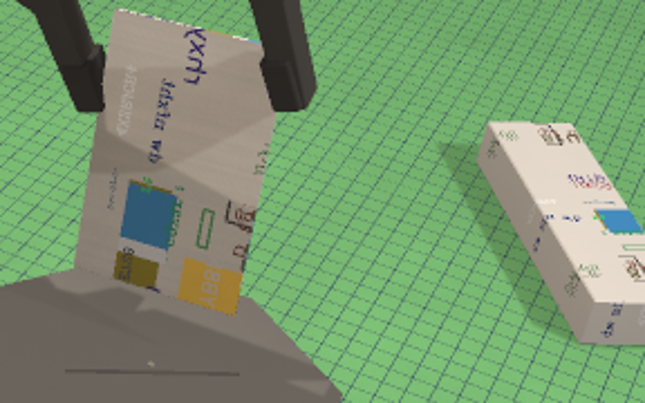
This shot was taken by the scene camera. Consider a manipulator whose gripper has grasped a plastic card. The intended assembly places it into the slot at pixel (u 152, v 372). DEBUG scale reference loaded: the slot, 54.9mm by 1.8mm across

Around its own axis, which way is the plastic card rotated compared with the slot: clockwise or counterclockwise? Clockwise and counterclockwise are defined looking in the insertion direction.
clockwise
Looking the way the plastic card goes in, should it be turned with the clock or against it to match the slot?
Against it
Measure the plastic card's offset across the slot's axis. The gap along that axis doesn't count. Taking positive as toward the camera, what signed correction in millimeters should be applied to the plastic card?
+15 mm
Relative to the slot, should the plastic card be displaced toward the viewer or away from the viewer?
Toward the viewer
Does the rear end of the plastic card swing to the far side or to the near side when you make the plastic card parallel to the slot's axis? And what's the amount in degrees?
12.6° to the near side
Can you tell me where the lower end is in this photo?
(152, 290)
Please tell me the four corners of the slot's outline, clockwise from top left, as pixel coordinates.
(66, 368), (237, 372), (238, 376), (67, 372)
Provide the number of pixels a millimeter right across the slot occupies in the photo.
3.2
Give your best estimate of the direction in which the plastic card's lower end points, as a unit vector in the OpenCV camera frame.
[-0.10, 0.91, 0.40]
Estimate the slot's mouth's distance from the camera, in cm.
52.1 cm
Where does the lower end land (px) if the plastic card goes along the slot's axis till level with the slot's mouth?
(144, 340)
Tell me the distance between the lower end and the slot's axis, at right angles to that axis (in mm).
16
